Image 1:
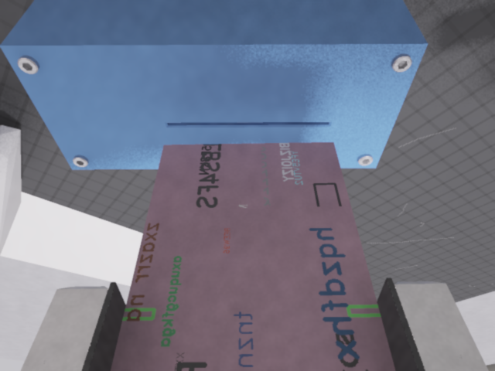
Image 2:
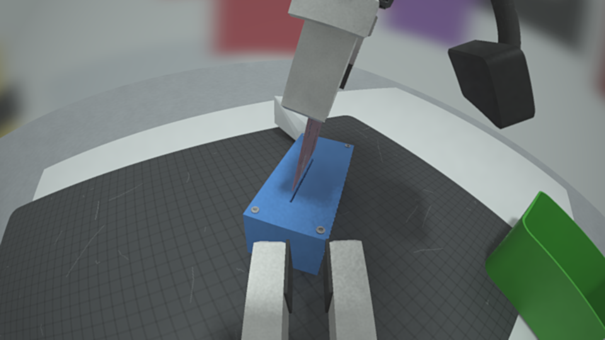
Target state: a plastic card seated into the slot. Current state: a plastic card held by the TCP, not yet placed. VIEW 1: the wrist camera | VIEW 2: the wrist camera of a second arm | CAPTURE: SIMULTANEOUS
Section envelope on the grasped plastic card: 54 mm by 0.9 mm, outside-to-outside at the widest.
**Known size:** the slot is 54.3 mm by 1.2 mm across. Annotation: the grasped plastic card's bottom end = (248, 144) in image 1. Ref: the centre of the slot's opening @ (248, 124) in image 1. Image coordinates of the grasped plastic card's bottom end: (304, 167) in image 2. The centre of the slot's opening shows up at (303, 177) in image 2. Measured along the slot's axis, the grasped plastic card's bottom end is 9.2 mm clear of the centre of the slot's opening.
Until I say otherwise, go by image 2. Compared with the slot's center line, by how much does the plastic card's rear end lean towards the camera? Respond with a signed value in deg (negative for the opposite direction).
1
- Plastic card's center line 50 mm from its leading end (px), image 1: (250, 288)
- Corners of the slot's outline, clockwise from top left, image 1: (170, 123), (326, 123), (326, 125), (170, 126)
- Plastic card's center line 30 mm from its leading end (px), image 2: (314, 129)
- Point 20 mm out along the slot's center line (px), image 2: (306, 154)
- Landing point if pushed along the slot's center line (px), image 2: (303, 177)
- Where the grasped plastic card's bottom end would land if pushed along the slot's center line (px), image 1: (248, 124)

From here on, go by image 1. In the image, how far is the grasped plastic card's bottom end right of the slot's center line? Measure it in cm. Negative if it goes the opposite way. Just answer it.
0.00

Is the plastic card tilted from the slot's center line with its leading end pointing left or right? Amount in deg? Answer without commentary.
0 degrees
